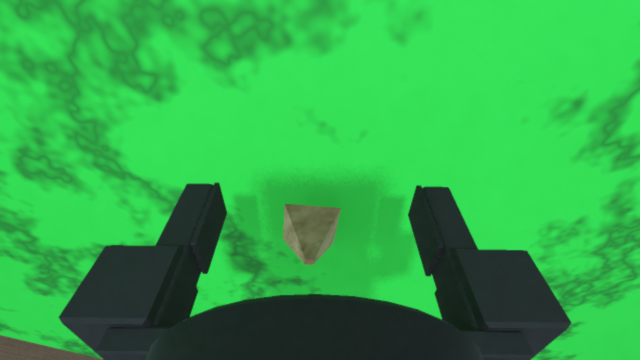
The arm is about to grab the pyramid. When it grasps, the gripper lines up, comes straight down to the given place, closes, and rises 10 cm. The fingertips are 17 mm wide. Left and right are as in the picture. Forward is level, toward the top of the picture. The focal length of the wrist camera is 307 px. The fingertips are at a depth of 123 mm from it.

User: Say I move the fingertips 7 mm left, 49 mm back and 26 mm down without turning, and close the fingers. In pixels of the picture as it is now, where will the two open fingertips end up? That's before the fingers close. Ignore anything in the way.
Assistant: (240, 229) and (373, 230)

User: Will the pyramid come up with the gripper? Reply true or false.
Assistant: false

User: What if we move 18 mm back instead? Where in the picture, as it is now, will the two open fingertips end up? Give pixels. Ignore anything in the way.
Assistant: (231, 227) and (403, 229)

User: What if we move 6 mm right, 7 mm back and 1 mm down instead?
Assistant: (241, 207) and (421, 210)

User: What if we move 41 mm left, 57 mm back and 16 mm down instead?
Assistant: (177, 252) and (311, 254)

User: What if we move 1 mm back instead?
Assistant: (223, 198) and (411, 201)

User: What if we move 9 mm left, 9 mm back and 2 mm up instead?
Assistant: (206, 216) and (387, 218)

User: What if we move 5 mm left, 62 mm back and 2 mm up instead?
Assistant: (237, 286) and (380, 287)
